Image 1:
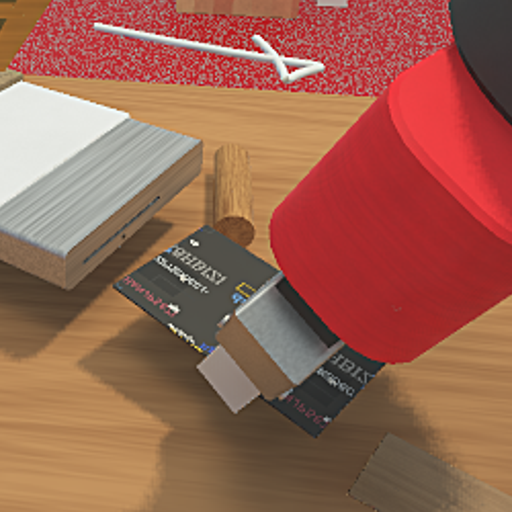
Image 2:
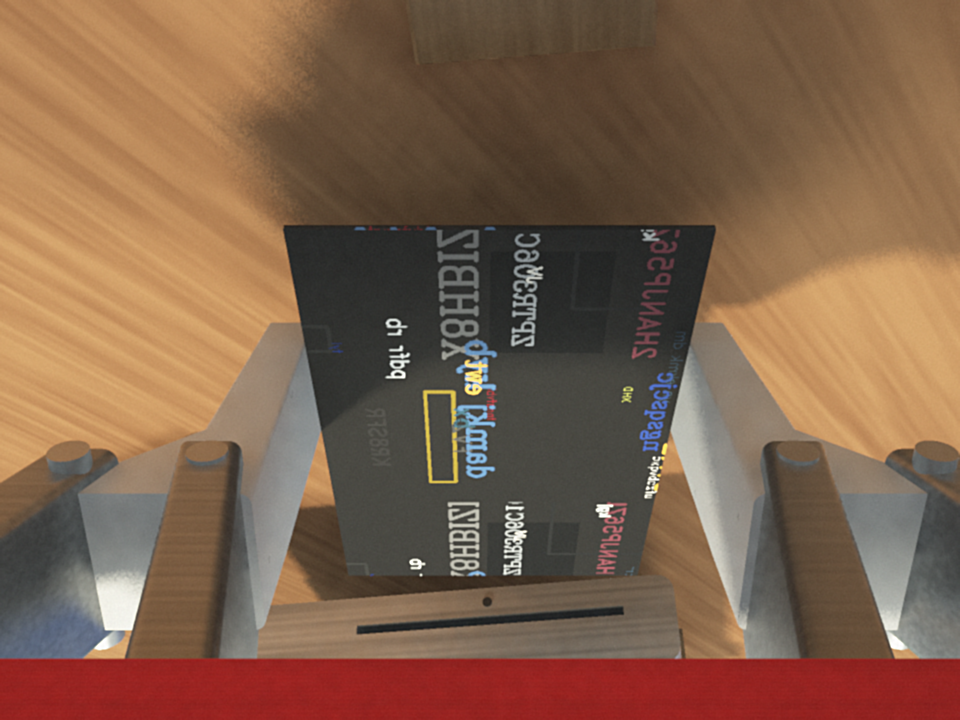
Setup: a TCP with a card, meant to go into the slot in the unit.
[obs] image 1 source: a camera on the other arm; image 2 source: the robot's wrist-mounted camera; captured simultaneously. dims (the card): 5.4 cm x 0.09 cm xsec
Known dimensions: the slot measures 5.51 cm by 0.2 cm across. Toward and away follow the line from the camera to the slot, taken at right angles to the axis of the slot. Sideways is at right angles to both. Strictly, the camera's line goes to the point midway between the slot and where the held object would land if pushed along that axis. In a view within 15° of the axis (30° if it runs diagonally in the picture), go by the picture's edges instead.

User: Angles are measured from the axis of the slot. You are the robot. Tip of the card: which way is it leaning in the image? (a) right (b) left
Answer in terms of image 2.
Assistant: b

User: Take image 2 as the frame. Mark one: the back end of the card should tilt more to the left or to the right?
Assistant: left

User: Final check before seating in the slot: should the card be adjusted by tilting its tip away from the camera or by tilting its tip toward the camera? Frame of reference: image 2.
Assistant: It should be adjusted by tilting its tip 2° away from the camera.

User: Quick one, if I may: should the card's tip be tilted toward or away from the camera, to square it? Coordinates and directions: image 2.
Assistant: Away

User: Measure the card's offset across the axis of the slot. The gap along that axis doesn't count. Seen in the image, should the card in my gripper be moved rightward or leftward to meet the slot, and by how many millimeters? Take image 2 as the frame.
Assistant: Leftward, 4.6 mm
